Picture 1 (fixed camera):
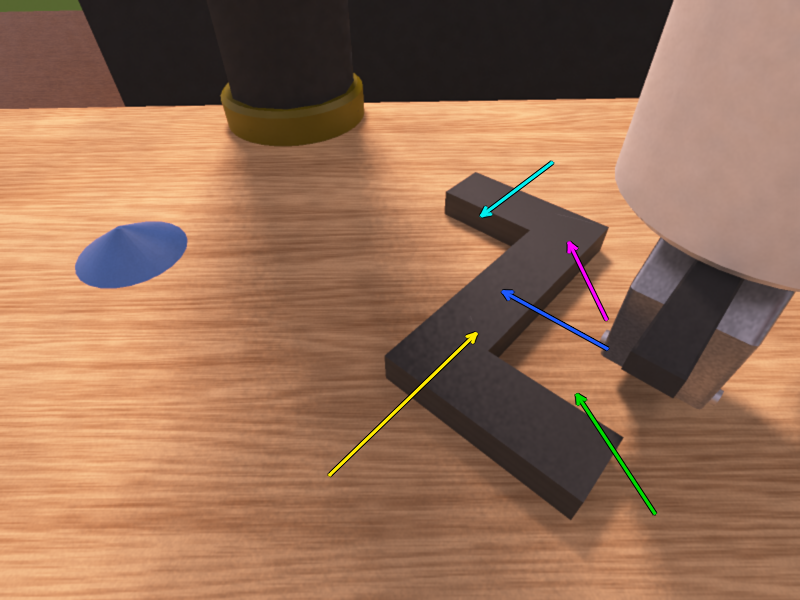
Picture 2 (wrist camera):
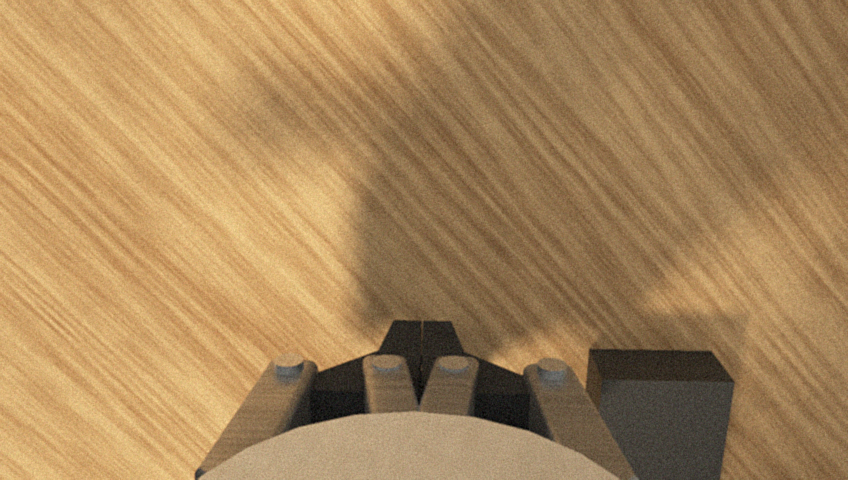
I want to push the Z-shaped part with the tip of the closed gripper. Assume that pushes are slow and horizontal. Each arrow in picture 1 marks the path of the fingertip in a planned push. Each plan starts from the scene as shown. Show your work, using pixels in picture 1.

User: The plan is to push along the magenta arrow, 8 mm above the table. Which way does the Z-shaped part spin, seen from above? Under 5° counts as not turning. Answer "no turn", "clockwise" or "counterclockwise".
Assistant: Center of mass: (509, 294)
Path: (606, 319) to (569, 243)
Looking along the push, its line passes 31 mm right of the center of mass.
Pushing on the right turns it counterclockwise.
Answer: counterclockwise

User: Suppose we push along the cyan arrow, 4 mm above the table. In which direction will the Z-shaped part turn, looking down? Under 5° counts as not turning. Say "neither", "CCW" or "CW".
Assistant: Center of mass: (509, 294)
Path: (551, 162) to (481, 215)
Looking along the push, its line passes 40 mm right of the center of mass.
Pushing on the right turns it counterclockwise.
Answer: CCW
